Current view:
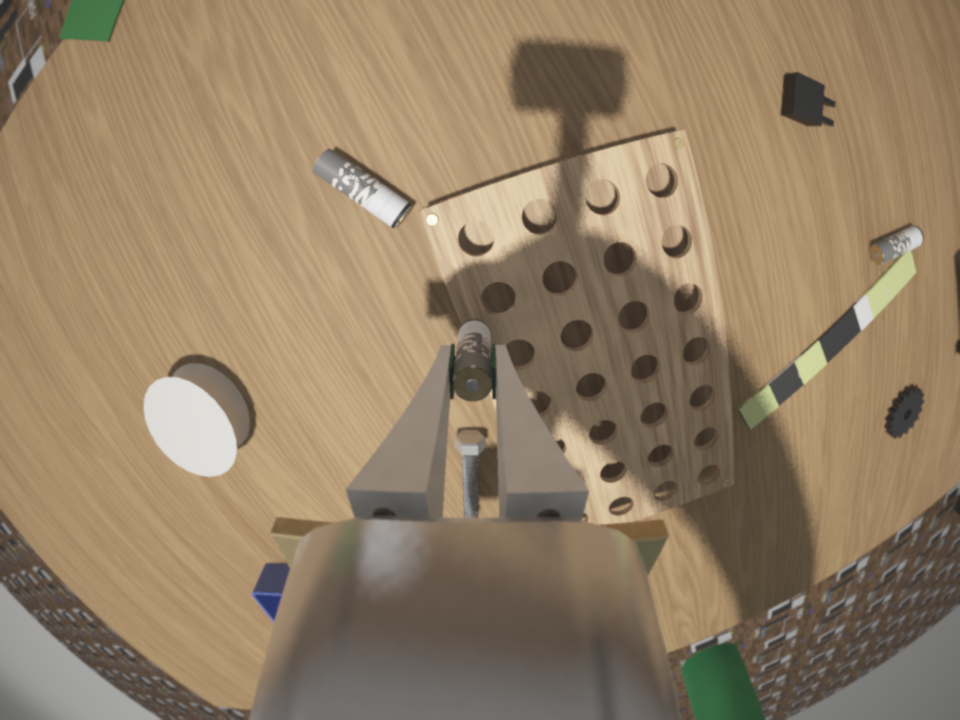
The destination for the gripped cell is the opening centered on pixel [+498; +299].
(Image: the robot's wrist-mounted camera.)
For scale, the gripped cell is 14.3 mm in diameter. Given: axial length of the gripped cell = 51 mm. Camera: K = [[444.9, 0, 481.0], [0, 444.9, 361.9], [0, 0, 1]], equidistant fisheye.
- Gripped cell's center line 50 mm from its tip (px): (472, 384)
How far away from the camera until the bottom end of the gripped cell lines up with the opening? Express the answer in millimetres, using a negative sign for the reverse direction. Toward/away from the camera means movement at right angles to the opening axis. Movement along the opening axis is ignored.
-13.8
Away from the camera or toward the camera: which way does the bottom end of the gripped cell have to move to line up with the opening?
Toward
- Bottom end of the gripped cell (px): (474, 333)
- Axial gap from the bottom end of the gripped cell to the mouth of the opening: 7.3 mm
